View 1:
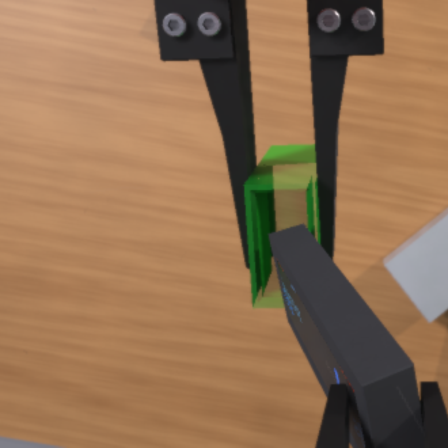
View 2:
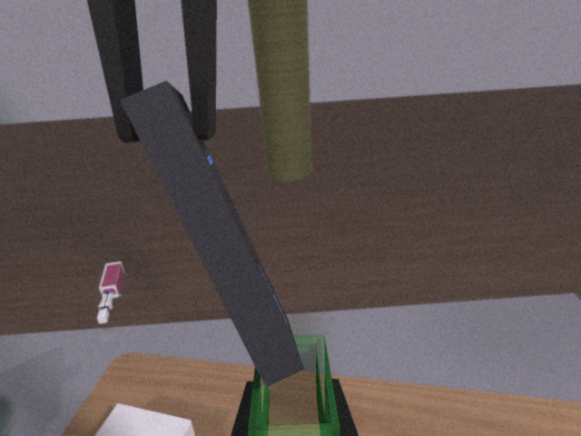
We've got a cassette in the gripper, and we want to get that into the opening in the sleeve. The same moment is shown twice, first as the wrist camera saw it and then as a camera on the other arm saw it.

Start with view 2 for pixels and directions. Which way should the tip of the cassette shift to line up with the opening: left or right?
Right

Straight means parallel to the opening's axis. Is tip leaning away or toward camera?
toward

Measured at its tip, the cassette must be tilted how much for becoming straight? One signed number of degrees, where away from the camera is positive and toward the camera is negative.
+2.3°

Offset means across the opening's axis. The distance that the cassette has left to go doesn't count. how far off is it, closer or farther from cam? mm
farther, 5.7 mm

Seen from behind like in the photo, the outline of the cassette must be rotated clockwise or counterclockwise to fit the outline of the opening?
clockwise

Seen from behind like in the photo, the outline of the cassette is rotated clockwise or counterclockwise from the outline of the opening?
counterclockwise

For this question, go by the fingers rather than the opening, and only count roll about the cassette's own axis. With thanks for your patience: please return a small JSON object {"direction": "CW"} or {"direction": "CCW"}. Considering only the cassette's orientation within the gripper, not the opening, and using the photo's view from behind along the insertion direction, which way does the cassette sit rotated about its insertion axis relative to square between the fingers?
{"direction": "CCW"}

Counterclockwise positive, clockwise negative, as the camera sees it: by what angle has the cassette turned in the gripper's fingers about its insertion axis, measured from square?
7.8°

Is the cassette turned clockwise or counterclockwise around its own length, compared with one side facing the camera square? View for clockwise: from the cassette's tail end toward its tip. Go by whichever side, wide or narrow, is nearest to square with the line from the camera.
Clockwise

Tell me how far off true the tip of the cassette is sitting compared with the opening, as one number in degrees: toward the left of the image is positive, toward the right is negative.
-21.6°
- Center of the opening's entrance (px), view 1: [283, 247]
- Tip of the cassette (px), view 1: [295, 272]
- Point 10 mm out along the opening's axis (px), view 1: [277, 263]
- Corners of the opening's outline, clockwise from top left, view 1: [254, 194], [305, 192], [310, 298], [261, 299]
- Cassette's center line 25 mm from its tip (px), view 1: [326, 322]
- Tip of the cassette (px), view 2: [278, 350]
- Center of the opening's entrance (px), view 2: [292, 374]
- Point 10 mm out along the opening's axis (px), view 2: [291, 335]
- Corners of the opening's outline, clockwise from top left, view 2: [267, 341], [315, 339], [325, 419], [261, 421]
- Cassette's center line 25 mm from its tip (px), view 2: [233, 257]
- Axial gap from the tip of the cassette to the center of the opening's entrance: 2.6 mm
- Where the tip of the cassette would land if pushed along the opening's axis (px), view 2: [279, 360]
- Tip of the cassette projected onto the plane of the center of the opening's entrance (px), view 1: [296, 268]
